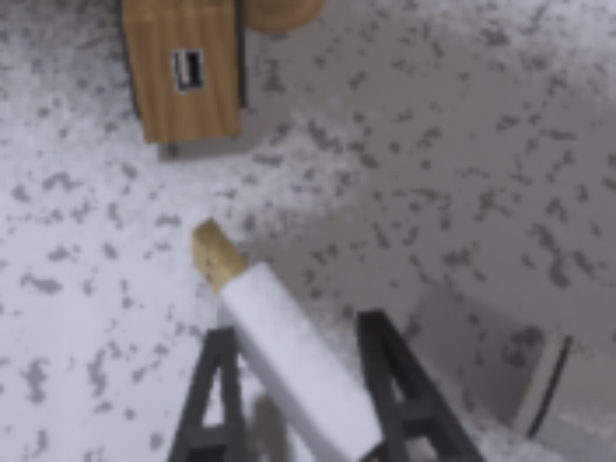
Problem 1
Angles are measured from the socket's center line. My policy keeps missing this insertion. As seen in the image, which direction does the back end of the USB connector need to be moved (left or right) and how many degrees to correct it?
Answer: Left, 30 degrees
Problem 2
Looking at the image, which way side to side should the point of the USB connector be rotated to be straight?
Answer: Right
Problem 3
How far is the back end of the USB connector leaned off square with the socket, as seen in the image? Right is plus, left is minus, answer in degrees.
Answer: 30°
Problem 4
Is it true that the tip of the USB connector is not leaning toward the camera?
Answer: No
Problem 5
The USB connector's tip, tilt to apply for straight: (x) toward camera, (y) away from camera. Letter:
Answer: y
